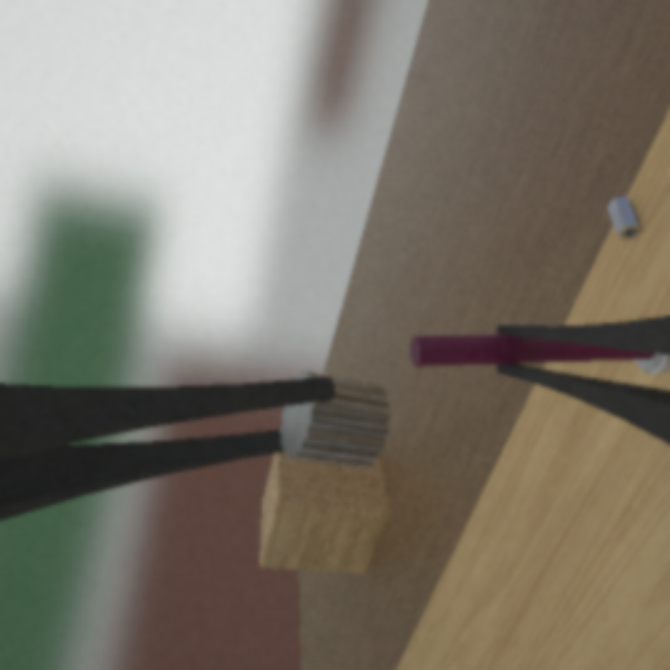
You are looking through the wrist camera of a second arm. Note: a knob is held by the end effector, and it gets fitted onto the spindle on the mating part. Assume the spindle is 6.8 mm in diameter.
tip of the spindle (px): (414, 351)
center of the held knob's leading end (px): (370, 425)
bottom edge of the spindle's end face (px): (415, 367)
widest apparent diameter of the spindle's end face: 32 px
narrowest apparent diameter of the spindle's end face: 10 px
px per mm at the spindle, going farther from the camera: 1.4
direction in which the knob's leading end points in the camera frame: [0.88, 0.22, 0.42]
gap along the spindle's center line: 1.05 cm
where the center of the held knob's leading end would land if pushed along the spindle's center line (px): (418, 422)
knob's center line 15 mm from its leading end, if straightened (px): (297, 429)

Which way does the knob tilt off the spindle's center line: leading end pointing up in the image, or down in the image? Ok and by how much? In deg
down, 11.3°

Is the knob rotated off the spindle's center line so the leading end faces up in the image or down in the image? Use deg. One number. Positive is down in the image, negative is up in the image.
11.3

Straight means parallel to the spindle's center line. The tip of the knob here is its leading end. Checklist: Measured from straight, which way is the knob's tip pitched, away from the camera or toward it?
The tip is pitched 12.4° away from the camera.

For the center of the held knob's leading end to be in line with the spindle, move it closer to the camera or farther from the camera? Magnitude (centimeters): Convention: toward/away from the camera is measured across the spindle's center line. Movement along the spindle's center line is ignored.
farther, 0.02 cm
